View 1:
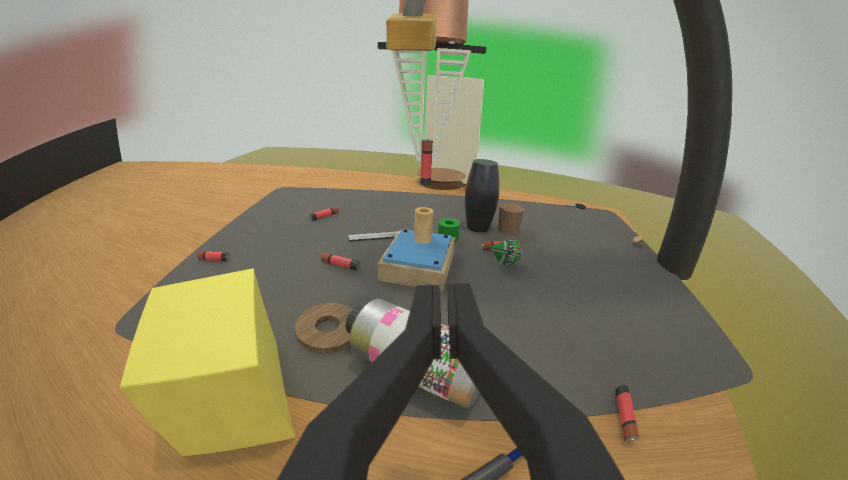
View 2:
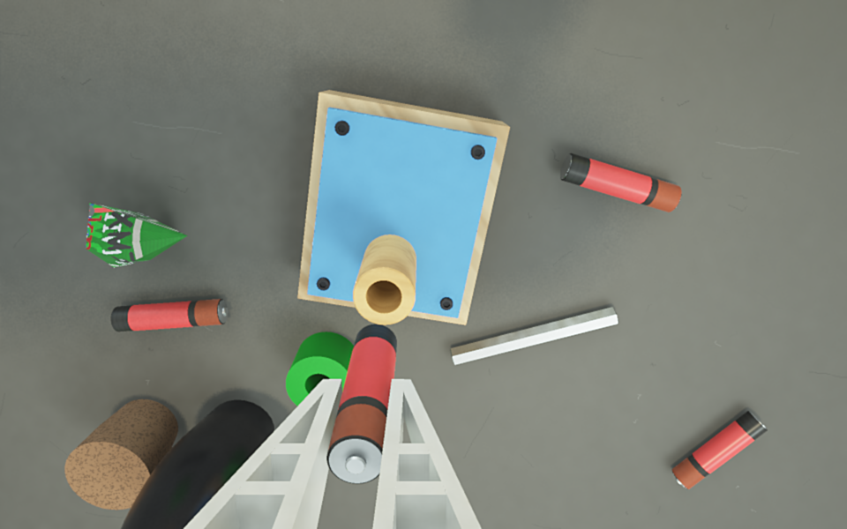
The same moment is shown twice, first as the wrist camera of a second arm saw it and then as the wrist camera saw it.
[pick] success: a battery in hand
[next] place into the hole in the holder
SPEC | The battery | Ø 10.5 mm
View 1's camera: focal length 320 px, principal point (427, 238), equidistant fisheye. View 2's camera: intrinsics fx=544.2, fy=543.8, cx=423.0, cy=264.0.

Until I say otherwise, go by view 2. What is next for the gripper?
It's lined up and straight, so push it straight in.
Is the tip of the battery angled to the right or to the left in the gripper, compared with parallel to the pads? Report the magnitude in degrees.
0°
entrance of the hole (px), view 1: (424, 210)
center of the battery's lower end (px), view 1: (425, 183)
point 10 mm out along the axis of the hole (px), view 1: (424, 201)
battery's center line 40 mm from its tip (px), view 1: (427, 144)
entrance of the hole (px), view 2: (383, 297)
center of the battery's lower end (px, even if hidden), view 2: (376, 342)
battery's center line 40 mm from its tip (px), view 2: (358, 446)
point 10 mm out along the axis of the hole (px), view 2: (381, 311)
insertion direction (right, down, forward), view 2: [0.00, -0.34, 0.94]
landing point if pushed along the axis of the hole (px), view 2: (384, 297)
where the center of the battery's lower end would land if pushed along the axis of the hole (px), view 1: (424, 210)
